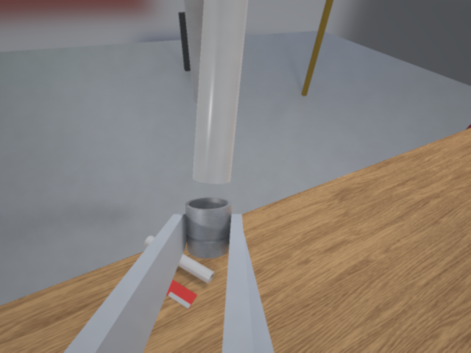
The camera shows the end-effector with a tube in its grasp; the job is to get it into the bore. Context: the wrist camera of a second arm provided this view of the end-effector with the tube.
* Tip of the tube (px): x=211, y=179
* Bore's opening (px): x=208, y=203
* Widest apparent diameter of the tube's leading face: 37 px
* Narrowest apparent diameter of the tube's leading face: 8 px
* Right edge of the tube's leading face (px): x=230, y=180
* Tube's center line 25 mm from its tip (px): x=215, y=127
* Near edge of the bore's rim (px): x=208, y=209
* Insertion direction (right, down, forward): [0.00, 0.98, 0.18]
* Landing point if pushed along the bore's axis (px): x=212, y=201
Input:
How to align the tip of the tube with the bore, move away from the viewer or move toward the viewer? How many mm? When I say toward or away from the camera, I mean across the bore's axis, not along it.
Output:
2.9 mm toward
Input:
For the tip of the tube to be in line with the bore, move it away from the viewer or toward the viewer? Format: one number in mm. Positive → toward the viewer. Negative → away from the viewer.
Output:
2.9
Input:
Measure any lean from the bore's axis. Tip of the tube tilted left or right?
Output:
Left
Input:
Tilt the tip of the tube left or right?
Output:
Right
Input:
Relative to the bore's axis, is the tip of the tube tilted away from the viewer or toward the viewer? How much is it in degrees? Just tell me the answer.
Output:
3° away
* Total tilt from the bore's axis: 6°
